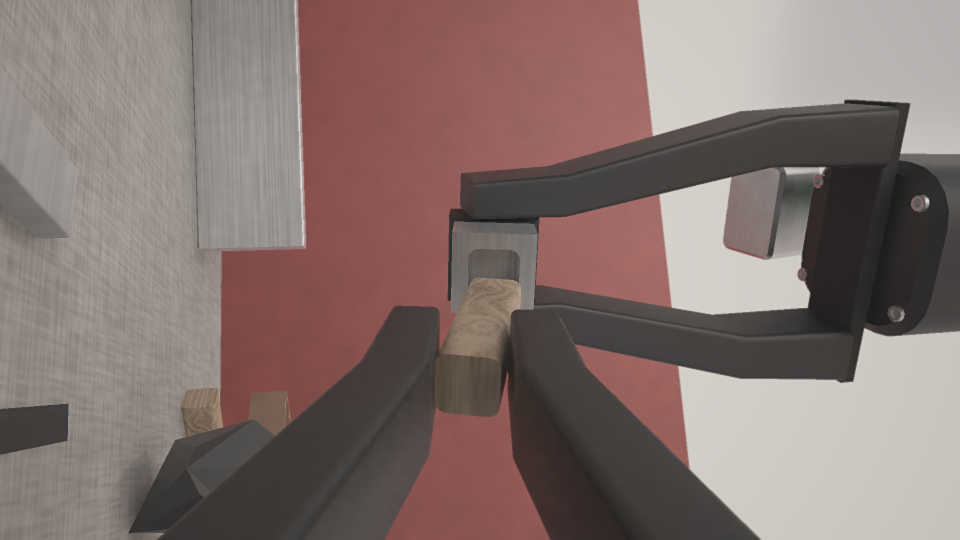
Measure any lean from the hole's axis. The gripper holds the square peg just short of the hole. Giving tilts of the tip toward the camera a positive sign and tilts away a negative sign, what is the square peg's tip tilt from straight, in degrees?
+2.4°

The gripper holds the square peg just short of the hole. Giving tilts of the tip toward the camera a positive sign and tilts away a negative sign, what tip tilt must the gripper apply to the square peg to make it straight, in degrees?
-2.4°

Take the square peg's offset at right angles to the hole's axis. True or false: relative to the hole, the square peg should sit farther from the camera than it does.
False

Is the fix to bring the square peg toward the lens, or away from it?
Toward the lens, 4 mm.

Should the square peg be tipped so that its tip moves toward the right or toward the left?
Its tip should move toward the left.

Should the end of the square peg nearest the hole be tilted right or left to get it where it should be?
left

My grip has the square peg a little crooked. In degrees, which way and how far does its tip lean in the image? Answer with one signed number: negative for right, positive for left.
-8.2°
